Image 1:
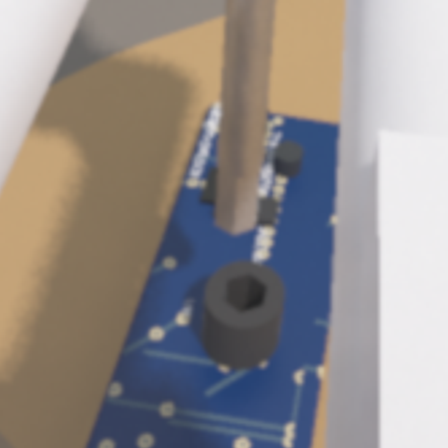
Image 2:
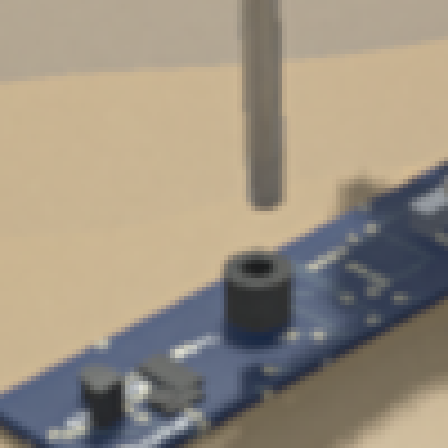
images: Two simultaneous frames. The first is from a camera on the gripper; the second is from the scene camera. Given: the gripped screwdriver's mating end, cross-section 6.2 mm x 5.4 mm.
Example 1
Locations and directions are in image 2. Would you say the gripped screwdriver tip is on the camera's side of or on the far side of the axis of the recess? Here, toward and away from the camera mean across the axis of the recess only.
camera's side

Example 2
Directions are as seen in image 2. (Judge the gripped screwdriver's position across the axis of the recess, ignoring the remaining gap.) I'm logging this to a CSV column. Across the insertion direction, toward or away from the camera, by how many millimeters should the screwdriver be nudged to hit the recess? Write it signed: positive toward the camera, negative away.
-1.8

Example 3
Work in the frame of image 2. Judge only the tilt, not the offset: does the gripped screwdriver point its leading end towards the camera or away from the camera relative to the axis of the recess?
away

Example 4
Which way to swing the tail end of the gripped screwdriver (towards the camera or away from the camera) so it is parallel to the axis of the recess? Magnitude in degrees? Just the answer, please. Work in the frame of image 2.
away, 2°

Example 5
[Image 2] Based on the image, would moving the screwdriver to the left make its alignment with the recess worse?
No

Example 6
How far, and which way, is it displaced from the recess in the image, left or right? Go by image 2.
1.6 mm right

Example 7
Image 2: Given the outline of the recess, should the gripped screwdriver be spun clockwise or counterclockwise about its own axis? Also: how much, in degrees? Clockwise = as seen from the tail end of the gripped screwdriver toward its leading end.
clockwise, 5°
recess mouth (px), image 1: [245, 292]
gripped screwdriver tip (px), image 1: [236, 219]
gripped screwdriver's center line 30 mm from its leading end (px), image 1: [248, 34]
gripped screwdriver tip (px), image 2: [265, 202]
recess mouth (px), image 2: [257, 267]
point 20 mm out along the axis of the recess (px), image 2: [254, 159]
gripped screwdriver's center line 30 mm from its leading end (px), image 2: [261, 37]
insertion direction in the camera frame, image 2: [0.07, 0.87, 0.49]
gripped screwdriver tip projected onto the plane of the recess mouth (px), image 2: [267, 273]
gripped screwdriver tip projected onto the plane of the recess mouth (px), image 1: [229, 289]
